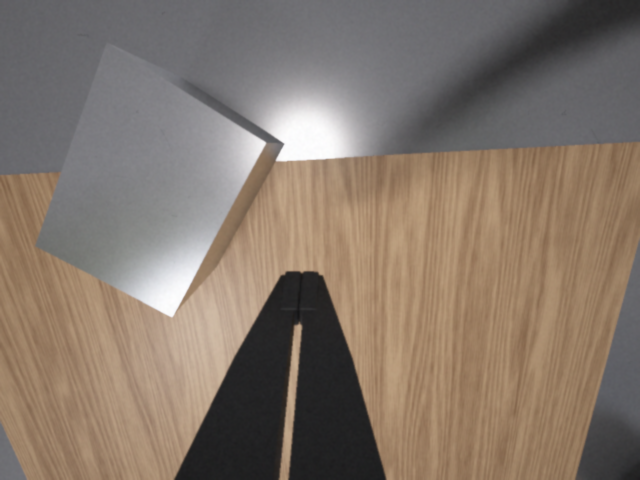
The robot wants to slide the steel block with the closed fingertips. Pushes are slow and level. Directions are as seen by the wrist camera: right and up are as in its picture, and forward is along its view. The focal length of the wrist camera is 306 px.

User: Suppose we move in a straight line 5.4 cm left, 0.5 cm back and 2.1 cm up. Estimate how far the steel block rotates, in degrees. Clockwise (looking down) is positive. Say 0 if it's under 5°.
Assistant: 25

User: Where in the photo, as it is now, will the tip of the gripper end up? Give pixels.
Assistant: (171, 230)

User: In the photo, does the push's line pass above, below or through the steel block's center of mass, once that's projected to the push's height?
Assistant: Below it
